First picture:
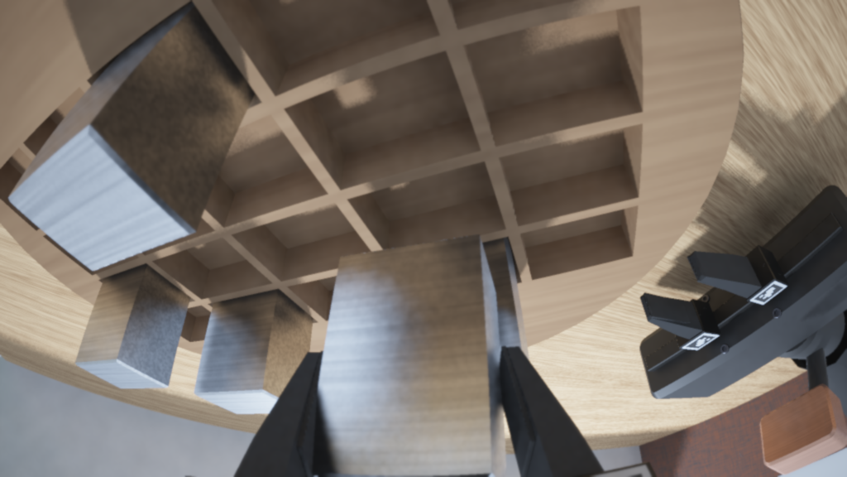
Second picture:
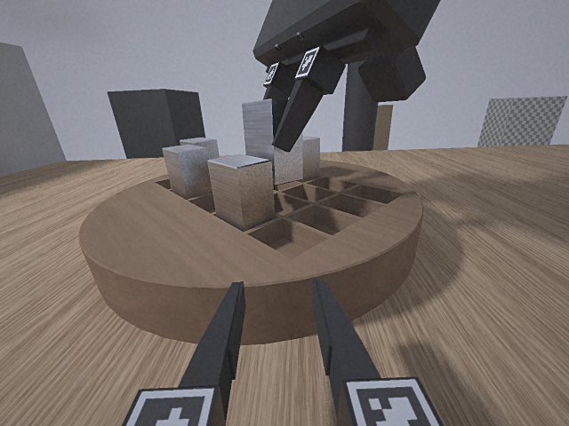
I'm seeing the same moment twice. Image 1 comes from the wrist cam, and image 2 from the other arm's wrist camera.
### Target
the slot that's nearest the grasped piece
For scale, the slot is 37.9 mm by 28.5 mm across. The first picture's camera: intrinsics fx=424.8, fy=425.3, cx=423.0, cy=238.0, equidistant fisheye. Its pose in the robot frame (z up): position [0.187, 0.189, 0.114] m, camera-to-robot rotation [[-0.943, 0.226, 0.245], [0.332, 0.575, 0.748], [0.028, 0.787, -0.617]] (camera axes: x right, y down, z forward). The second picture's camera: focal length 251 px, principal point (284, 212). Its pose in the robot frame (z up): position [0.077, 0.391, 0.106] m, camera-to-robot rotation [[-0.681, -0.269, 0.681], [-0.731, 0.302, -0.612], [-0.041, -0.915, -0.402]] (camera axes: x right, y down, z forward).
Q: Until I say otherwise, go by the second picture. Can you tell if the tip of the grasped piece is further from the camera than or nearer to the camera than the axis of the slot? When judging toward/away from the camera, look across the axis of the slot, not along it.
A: further

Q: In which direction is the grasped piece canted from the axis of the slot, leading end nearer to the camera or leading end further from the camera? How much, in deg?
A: 4° nearer

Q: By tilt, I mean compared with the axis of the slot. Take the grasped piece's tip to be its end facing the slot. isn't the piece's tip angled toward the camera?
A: yes

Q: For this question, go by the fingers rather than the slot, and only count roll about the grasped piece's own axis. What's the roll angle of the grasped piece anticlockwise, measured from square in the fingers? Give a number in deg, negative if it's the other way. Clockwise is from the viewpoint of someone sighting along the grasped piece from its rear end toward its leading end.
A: 17

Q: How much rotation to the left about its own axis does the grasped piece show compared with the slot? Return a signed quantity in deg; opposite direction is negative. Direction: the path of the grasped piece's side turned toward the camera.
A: 3

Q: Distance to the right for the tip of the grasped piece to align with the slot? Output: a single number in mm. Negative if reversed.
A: 3

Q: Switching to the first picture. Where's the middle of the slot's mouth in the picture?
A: (430, 214)

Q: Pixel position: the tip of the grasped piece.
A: (421, 273)

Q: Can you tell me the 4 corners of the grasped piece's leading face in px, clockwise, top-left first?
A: (344, 255), (476, 234), (492, 289), (378, 304)

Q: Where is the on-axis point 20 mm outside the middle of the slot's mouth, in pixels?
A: (433, 274)

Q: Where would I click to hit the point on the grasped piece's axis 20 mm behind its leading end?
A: (419, 344)

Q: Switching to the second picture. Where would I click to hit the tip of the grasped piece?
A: (274, 179)

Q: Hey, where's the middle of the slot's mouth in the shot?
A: (279, 203)

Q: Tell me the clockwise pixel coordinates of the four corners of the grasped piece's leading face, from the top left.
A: (249, 178), (273, 174), (301, 180), (275, 185)

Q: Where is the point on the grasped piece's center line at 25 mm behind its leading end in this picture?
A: (273, 144)

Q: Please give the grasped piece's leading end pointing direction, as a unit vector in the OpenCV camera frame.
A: [0.03, 0.94, 0.34]

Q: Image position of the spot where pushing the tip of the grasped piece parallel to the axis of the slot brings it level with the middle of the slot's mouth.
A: (275, 202)

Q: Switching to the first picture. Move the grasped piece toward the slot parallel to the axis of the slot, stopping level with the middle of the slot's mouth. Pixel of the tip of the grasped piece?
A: (420, 219)

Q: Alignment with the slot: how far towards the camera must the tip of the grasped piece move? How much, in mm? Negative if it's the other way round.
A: 2
